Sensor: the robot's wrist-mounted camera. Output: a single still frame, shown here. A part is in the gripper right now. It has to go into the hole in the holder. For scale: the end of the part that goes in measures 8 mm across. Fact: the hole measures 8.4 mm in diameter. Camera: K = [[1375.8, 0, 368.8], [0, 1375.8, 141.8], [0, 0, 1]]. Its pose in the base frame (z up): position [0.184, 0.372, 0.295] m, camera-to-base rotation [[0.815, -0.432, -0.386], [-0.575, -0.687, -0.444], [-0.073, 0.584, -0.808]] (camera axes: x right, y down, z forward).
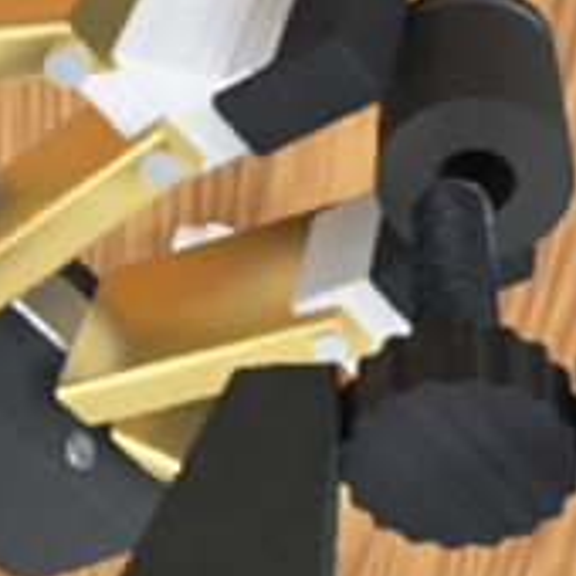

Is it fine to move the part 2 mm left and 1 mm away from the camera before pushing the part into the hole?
No. That move goes the wrong way. Shift the part 2 mm right and 1 mm away from the camera. Then slide it straight in.

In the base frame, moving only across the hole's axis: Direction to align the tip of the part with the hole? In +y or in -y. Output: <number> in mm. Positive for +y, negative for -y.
-2

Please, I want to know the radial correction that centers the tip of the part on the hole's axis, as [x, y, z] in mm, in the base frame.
[1.7, -2.0, -0.1]

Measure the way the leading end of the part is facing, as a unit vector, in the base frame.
[-0.05, 0.01, -1.00]

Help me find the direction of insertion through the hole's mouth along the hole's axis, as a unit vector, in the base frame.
[-0.05, 0.01, -1.00]

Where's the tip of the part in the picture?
(450, 209)

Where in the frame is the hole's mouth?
(474, 183)

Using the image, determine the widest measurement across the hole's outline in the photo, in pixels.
84

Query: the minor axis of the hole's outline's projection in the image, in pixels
67

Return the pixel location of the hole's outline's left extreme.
(433, 184)

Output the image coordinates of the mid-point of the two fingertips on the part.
(458, 388)

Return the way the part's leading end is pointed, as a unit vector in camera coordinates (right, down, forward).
[0.03, -0.57, 0.82]

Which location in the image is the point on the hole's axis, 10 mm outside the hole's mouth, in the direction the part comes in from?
(478, 245)

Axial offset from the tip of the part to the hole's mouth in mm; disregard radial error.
5 mm

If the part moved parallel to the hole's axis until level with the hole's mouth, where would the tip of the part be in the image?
(449, 177)

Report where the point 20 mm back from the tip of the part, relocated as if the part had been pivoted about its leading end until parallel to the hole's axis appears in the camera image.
(455, 351)

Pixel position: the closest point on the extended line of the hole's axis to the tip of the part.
(476, 214)
